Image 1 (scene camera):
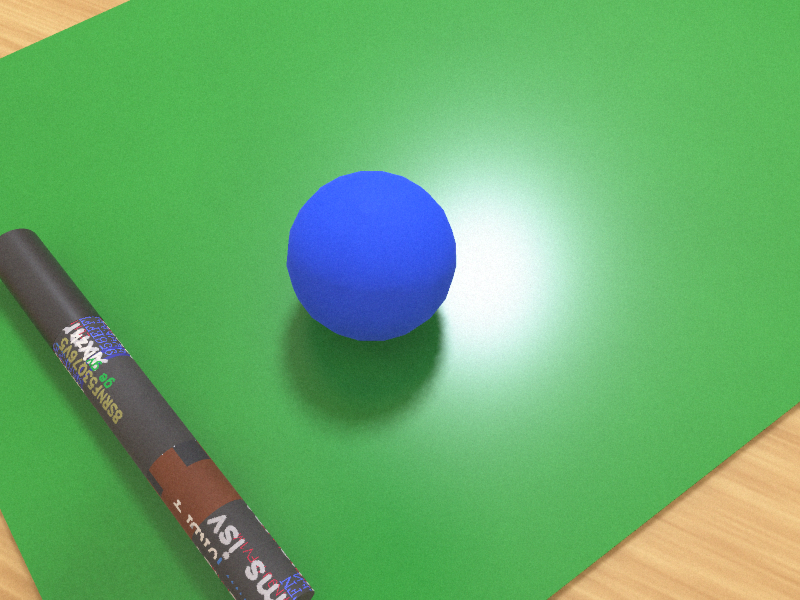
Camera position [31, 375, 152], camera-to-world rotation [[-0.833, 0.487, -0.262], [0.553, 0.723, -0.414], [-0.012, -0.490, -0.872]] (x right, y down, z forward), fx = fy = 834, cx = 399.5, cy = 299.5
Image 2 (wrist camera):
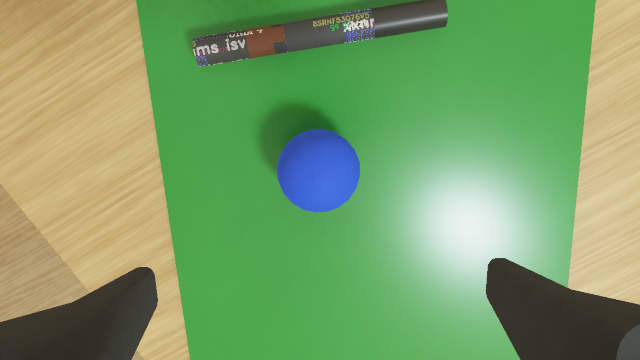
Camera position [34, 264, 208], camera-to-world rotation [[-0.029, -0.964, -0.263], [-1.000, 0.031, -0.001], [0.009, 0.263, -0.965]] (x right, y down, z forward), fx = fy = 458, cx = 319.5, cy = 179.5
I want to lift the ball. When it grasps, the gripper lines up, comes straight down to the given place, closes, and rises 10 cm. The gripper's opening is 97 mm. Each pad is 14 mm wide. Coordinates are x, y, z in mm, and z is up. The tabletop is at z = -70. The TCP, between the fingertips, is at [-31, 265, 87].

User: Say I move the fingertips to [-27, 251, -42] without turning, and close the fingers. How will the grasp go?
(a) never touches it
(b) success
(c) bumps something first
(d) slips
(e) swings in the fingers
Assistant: b

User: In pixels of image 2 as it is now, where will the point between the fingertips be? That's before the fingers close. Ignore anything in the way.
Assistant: [342, 167]
